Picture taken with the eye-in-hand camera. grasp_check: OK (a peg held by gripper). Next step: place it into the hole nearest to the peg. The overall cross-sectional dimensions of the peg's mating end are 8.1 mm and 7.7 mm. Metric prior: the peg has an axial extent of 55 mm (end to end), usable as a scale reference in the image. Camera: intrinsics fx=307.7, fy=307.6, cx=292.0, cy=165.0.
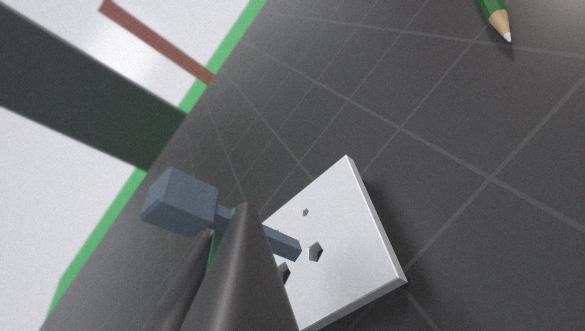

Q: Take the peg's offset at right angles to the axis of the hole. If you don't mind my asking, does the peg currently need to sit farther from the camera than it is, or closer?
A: farther
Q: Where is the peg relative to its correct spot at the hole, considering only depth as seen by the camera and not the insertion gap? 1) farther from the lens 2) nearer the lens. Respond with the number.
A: 2
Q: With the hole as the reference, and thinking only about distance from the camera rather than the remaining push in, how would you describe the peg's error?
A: Closer to the camera than the target
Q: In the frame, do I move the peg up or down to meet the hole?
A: up
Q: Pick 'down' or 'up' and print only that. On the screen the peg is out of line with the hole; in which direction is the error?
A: down
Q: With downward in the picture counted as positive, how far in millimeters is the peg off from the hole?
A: +2.7 mm
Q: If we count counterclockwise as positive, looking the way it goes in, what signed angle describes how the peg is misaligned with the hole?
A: -9°
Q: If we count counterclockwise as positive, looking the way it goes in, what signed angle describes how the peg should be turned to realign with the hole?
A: 9°
